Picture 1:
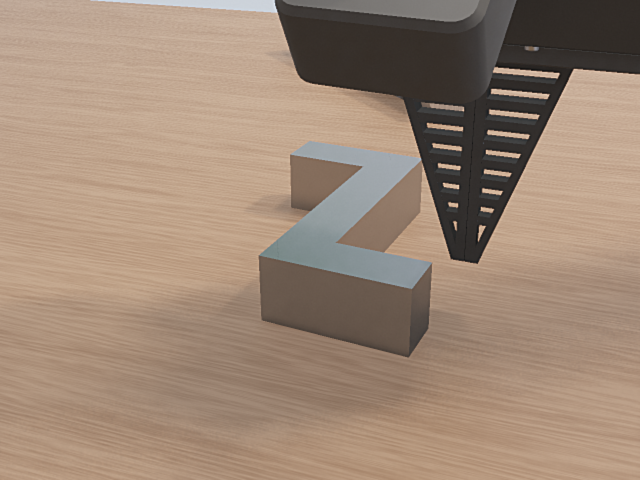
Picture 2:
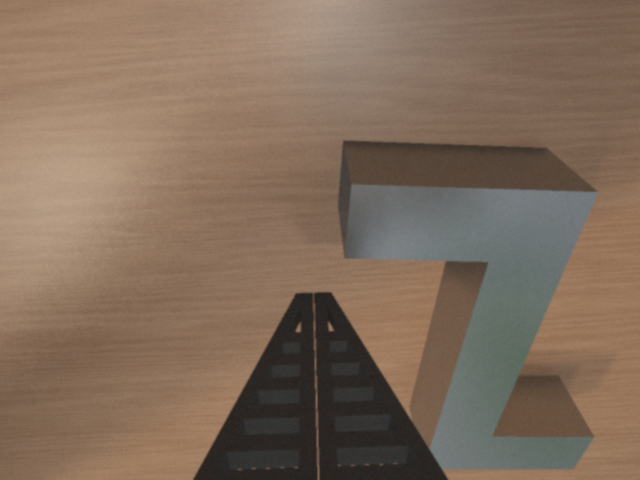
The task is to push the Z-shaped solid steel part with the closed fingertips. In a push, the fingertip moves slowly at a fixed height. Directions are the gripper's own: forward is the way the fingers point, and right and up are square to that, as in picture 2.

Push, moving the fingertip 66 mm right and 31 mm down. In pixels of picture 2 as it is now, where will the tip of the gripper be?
(525, 366)

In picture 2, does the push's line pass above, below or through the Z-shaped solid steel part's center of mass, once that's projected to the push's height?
Through it

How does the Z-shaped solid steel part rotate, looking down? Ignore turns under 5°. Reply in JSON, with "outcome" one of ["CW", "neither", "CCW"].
{"outcome": "neither"}

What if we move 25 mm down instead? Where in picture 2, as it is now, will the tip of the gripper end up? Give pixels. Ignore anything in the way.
(315, 359)

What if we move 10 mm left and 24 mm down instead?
(282, 358)

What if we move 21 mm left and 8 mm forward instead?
(239, 281)

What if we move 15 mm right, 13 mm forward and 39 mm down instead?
(359, 356)

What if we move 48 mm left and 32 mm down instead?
(162, 378)

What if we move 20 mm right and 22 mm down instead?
(380, 351)
